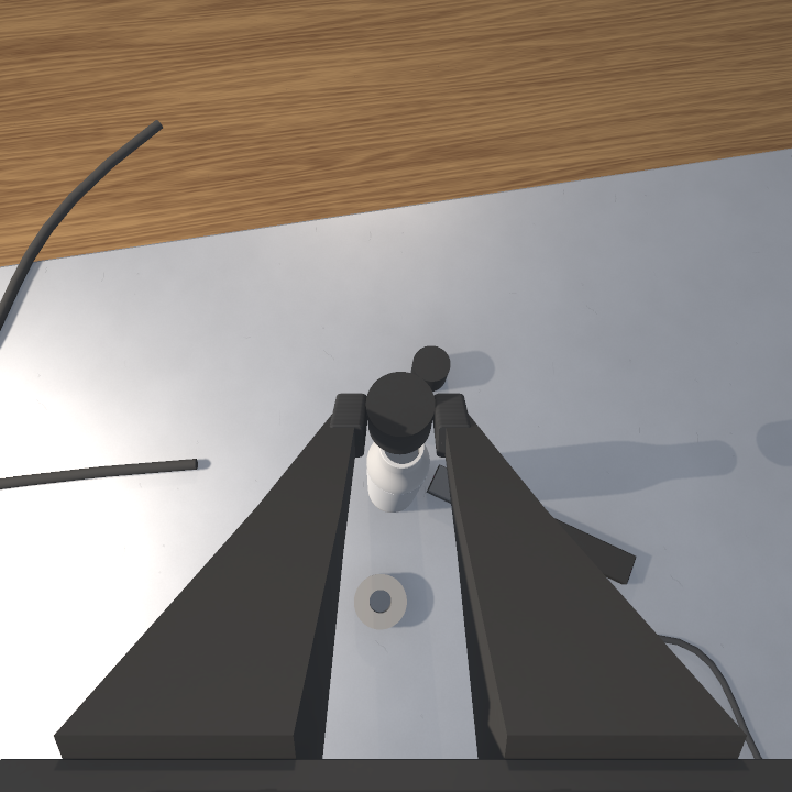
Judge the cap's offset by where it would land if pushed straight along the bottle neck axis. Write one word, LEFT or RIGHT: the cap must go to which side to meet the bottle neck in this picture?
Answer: RIGHT
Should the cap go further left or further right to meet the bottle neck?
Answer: right
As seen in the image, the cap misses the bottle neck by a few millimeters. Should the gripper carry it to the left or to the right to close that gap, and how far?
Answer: To the right, 2 mm
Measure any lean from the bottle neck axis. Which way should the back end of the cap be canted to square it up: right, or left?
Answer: It should be canted right.
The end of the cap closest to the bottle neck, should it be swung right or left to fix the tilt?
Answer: It should be swung left.
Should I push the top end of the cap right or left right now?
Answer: Right
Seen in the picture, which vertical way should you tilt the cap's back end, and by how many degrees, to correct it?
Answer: Down, 4°
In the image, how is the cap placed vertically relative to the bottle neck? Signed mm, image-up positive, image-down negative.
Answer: +3 mm
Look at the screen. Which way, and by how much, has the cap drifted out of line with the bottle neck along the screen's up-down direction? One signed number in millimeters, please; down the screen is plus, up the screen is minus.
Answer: -3 mm
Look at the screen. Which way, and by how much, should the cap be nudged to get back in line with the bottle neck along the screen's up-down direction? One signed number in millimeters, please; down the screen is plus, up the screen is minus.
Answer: +3 mm
